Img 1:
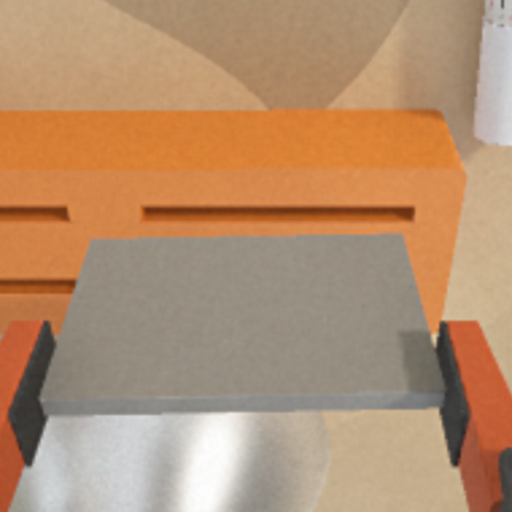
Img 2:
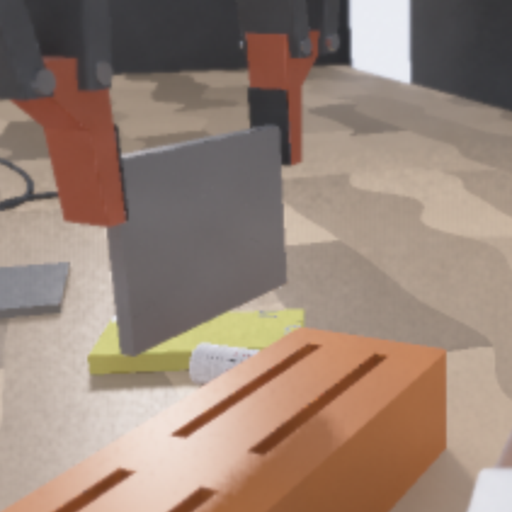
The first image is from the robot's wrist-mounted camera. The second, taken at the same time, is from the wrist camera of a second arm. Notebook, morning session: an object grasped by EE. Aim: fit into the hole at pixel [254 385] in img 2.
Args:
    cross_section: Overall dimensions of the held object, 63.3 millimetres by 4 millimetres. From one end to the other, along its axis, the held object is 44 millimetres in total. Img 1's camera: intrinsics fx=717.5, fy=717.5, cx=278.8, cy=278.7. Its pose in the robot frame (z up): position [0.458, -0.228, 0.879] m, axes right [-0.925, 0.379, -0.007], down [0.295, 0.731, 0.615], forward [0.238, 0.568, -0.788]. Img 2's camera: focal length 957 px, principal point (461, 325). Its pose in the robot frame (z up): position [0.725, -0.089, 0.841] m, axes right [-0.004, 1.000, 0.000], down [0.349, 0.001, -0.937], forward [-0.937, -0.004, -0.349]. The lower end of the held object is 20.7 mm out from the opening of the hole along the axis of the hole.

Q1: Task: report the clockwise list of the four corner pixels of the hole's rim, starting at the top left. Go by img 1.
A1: (140, 206), (415, 206), (413, 222), (142, 222)

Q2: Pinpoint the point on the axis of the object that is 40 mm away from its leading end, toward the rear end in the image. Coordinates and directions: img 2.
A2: (200, 156)

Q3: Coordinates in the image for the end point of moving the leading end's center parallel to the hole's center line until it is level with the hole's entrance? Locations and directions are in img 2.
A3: (220, 390)

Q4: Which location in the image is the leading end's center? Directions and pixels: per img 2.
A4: (213, 315)

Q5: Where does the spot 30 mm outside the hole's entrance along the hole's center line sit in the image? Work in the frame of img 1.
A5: (276, 296)

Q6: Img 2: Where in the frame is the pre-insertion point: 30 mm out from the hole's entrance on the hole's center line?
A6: (245, 276)

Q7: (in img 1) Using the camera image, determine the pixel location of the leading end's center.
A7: (247, 243)

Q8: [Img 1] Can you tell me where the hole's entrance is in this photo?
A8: (277, 214)

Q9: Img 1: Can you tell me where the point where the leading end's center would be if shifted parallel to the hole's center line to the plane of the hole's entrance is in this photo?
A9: (251, 191)

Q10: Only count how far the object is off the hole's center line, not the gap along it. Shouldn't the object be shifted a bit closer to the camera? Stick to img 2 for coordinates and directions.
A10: No

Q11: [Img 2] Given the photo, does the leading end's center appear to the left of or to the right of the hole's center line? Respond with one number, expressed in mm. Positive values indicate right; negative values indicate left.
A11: -8.7

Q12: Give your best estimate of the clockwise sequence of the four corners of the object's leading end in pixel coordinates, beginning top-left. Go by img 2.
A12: (120, 354), (274, 282), (287, 283), (134, 357)

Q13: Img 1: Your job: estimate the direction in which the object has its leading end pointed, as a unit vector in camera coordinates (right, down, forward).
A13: [-0.02, -0.62, 0.79]

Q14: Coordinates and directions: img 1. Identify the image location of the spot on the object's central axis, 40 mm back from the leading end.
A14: (244, 386)
